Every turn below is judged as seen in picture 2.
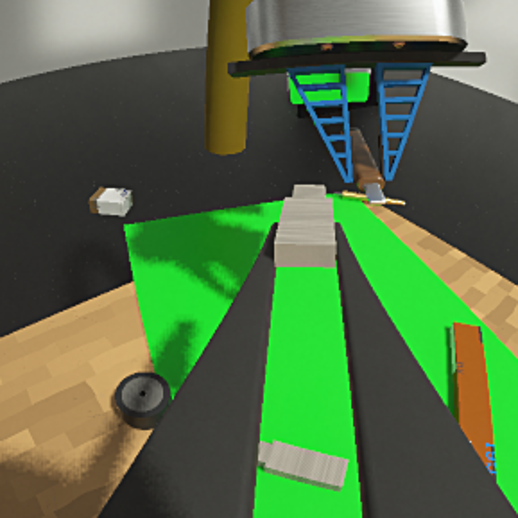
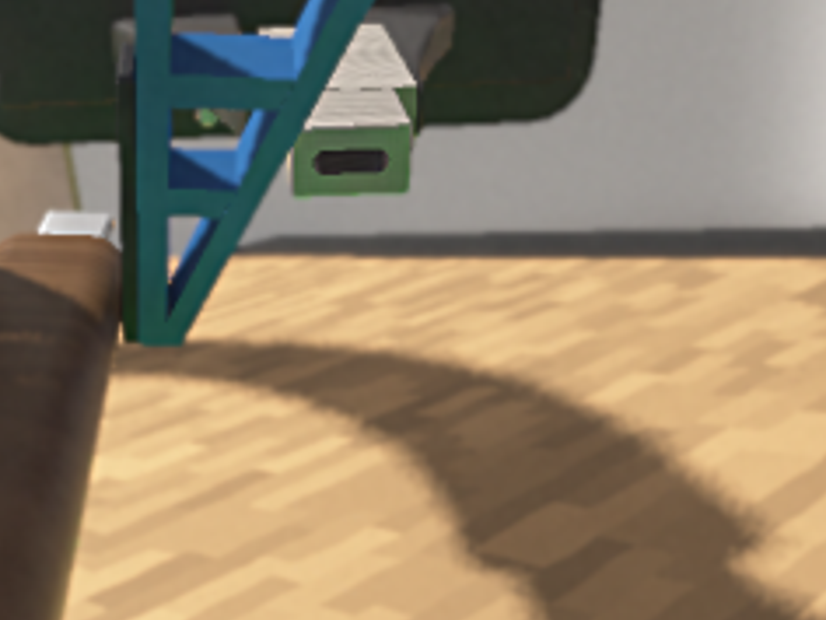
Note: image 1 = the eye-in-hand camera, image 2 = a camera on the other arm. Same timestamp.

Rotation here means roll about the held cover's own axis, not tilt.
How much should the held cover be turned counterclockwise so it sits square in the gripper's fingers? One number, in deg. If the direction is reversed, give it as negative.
0
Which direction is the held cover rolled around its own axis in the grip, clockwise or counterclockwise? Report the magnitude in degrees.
0°
